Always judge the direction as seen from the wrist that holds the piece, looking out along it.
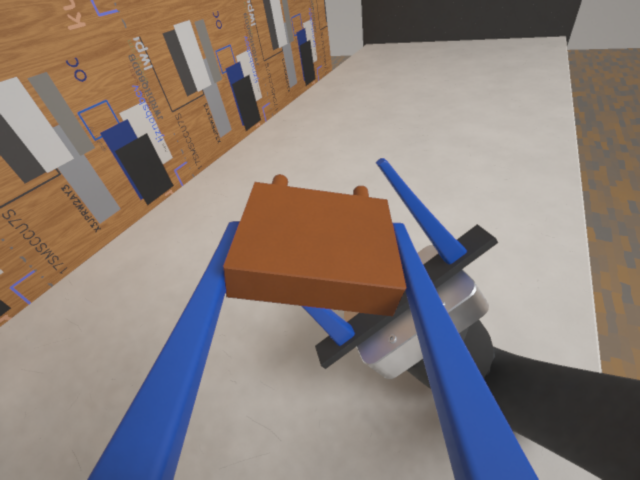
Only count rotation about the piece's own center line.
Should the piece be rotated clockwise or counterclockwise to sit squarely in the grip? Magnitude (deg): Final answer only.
7° counterclockwise
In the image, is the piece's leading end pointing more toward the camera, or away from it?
Away
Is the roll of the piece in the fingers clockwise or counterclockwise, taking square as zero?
Clockwise
